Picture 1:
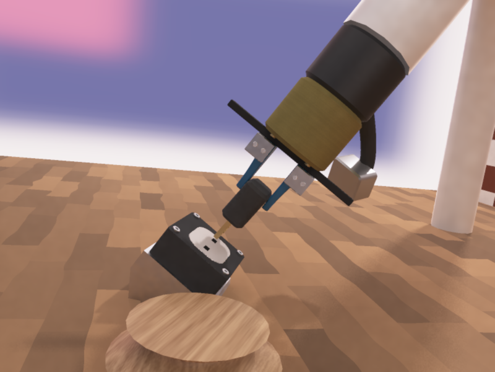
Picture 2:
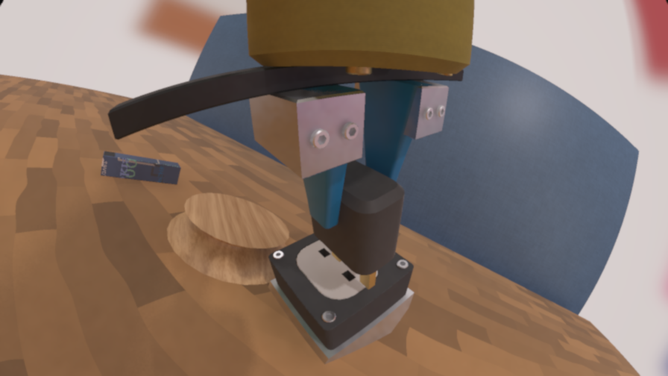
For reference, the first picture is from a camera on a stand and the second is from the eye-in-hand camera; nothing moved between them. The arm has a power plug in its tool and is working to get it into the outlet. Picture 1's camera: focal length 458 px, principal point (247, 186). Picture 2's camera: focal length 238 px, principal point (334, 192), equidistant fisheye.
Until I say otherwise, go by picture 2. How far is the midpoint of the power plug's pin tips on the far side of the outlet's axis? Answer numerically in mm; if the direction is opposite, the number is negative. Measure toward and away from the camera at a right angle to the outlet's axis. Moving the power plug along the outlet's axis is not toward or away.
-10.2

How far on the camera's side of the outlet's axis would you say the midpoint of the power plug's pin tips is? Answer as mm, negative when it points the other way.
10.2

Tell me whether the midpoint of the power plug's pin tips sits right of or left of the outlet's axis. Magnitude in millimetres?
8.4 mm right

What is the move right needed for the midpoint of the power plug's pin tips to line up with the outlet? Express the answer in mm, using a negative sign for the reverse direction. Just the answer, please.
-8.4

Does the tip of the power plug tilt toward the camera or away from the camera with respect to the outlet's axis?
Away

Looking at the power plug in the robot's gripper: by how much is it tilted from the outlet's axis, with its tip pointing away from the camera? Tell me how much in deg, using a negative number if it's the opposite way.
3

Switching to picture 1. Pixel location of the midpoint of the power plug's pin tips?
(219, 234)

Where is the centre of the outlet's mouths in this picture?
(210, 244)

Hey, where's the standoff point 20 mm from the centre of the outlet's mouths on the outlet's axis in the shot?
(225, 226)

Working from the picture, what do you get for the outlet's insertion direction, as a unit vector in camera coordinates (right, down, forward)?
[-0.62, 0.75, 0.24]

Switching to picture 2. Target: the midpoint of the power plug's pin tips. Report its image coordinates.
(352, 270)

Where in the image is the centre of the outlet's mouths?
(335, 263)

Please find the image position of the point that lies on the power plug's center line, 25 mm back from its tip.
(352, 234)

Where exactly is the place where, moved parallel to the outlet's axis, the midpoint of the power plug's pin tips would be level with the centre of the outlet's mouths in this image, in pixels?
(352, 277)

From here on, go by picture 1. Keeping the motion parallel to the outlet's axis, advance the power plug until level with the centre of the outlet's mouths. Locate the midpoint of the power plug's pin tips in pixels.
(214, 239)
